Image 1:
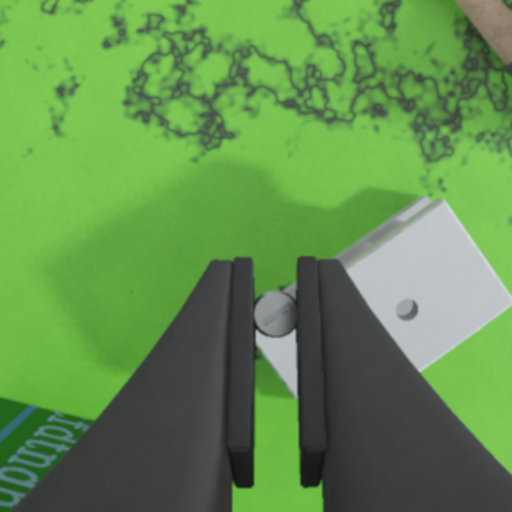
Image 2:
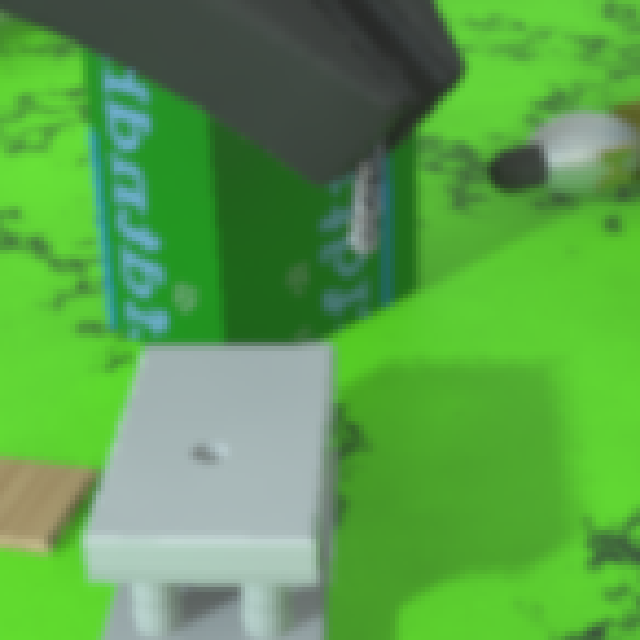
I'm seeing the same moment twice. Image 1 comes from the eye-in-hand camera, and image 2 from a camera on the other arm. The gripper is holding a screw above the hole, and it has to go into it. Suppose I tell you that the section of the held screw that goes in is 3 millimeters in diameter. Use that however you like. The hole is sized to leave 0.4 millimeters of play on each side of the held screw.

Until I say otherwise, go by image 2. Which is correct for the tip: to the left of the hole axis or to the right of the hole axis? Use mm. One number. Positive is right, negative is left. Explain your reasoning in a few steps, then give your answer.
Tip at (364, 244), hole at (210, 452)
Gap along the axis ≈ 14.6 mm
Pushed straight in, it lands at (366, 361)
Its miss has a component of 160.3 px right
Scale that way ≈ 9.18 px/mm
Offset = 160.3 / 9.18 = 17.5 mm
Answer: +17.5
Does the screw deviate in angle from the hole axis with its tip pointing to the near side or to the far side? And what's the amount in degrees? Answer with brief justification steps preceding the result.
If it were straight, the screw would be seen about 65° from end-on
It's seen about 52° from end-on
Its rear end leans 65 - 52 = 13° to the near side, so its tip points to the far side
Answer: Far side, 13°
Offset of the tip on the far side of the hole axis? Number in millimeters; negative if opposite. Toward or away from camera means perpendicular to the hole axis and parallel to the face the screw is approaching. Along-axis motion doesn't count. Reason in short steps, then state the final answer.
Image 2: tip at (364, 244), hole at (210, 452)
Image 1: tip at (253, 316), hole at (407, 309)
Let g be the gap along the axis, d the offset away from image 2's camera, and s the offset to the right in image 2
s ≈ 17.5 mm
In image 2 it looks 21.3 mm out along the axis: 0.85 g + 0.53 d - 0.03 s = 21.3
In image 1 it looks -16.8 mm across the axis (right is positive): -1.0 d + 0.06 s = -16.8
Solving: g = 14.5 mm, d = 17.8 mm
Answer: +17.8
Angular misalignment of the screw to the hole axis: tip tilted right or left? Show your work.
Tip at (364, 244)
10 mm back along its center line: (369, 170)
If it were straight, that would be at (361, 159)
The difference has a component of 6.1 px right
At about 9.36 px/mm, that's 6.1 / 9.36 = 0.7 mm
Its rear end leans asin(0.7 / 10) = 4° that way, so its tip points left
Answer: Left
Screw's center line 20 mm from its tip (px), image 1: (273, 314)
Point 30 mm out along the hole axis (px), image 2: (189, 184)
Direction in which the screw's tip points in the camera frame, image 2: [0.04, 0.77, 0.63]
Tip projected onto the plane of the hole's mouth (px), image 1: (256, 299)
